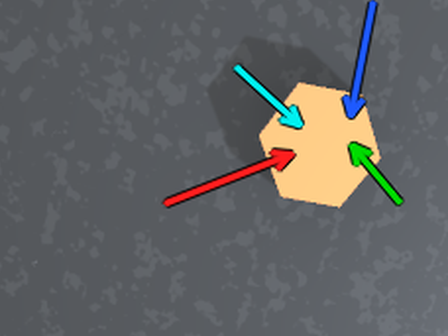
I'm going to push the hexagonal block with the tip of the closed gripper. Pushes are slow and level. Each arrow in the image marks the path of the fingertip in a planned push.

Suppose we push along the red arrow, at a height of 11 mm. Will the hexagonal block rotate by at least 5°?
No

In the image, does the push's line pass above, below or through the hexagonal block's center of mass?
Through it

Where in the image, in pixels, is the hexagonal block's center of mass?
(319, 145)

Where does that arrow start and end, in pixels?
From (167, 202) to (290, 154)
